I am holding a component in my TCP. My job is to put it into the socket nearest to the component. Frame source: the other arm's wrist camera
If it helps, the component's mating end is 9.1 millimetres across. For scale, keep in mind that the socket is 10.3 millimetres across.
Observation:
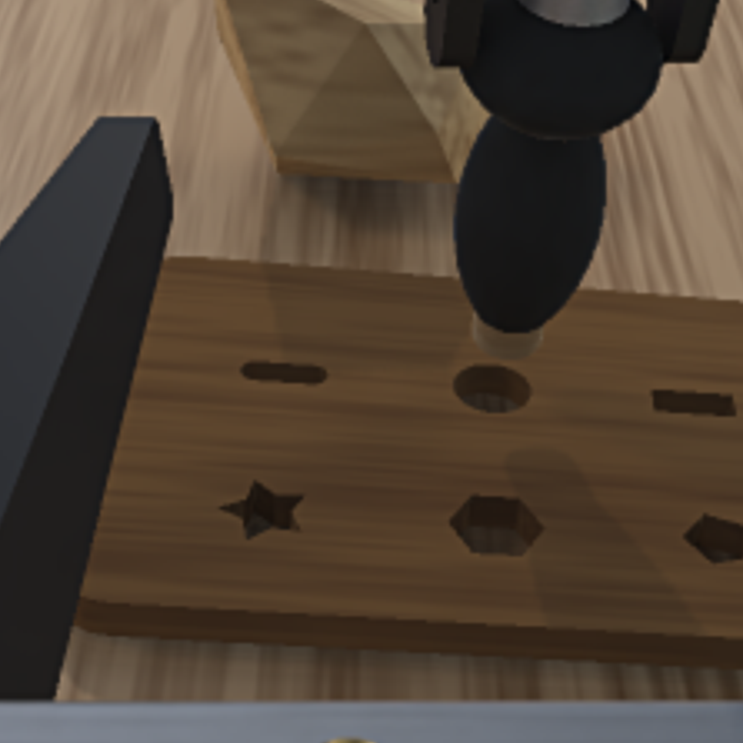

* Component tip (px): (506, 334)
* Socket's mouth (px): (492, 388)
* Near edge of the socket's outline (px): (488, 412)
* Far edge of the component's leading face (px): (510, 310)
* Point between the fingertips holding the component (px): (558, 53)
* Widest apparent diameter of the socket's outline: 79 px
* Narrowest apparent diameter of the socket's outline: 48 px
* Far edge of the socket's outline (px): (495, 364)
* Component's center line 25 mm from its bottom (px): (533, 189)
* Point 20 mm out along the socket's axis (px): (510, 260)
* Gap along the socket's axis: 9.0 mm
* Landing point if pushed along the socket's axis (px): (498, 390)
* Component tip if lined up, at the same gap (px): (500, 332)
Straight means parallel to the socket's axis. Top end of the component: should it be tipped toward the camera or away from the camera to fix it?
away
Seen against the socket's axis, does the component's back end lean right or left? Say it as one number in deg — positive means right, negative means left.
2
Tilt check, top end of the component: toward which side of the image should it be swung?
Left
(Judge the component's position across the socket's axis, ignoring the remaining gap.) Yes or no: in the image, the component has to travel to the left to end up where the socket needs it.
Yes
